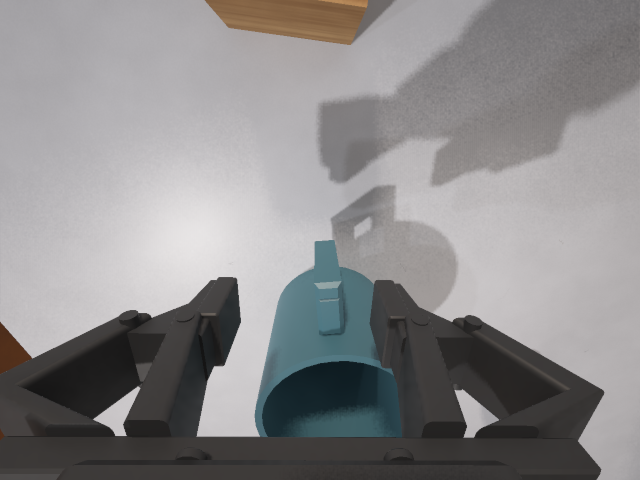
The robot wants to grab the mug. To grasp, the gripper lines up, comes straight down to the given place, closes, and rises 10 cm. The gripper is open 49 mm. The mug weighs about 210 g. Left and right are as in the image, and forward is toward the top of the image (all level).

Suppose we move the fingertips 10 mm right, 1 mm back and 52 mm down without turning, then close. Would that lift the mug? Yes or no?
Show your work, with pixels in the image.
Open fingertips: (281, 246) and (371, 248)
Their height above the table: 35 mm
Way in: clear.
The fingers overlap it by 36 mm from their tips.
Width at the pads: 12 mm
Once gripped, the pads press on it head-on.
Weight: about 210 g
Center of mass: (332, 339), 59 mm horizontally from the middle of where it's gripped
The pads can hold that.
Answer: Yes

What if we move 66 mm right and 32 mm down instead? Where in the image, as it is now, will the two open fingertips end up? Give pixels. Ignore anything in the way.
(394, 261) and (495, 263)

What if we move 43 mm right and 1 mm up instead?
(357, 301) and (488, 303)

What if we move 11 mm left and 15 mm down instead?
(222, 279) and (338, 282)

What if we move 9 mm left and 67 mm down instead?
(252, 235) and (335, 237)

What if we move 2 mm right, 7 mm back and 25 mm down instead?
(258, 281) and (364, 283)

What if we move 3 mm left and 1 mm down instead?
(231, 298) and (362, 300)

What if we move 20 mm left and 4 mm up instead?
(178, 308) and (317, 310)

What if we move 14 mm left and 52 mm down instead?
(237, 245) and (327, 247)
